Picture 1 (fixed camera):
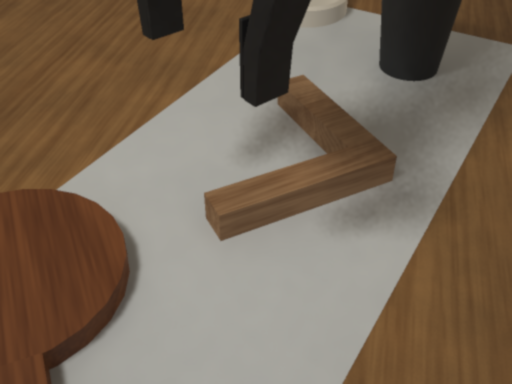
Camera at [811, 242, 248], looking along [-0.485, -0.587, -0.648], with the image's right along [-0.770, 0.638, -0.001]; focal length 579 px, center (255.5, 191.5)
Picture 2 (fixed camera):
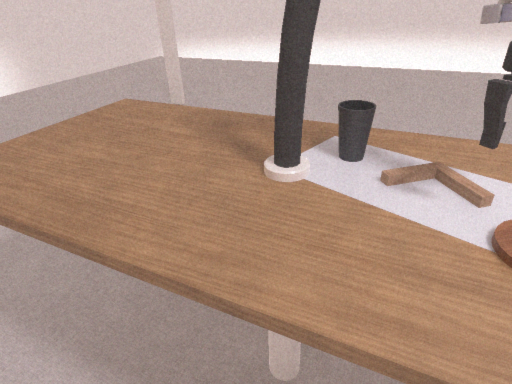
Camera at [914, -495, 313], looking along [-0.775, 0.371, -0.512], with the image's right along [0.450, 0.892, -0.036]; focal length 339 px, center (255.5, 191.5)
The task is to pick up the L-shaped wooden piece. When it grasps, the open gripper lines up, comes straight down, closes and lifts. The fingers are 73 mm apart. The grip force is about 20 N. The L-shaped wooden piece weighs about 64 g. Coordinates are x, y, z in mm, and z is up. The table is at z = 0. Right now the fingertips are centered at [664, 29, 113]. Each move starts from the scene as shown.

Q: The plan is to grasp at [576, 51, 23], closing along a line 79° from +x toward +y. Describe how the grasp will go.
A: The fingers miss it, and close on air.

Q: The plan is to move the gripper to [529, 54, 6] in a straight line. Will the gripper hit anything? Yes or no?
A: Yes

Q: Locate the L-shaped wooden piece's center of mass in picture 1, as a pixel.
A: [312, 154]

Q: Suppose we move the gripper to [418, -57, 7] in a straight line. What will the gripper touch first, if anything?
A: The cup

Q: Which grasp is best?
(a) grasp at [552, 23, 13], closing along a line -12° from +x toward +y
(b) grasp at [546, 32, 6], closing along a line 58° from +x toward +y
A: (a)

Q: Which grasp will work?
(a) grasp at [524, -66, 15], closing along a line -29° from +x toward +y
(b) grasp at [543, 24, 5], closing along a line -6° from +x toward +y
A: (b)

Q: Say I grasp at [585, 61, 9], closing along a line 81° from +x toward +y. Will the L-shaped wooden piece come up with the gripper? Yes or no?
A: Yes

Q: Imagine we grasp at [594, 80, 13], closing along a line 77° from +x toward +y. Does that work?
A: No

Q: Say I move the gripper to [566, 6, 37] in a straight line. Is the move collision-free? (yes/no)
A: yes

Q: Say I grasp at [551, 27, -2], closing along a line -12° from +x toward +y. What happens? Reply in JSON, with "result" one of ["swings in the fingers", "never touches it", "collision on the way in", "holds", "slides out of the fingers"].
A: {"result": "collision on the way in"}

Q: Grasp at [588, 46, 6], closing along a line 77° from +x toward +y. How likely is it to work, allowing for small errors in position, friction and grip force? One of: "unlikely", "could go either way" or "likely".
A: likely
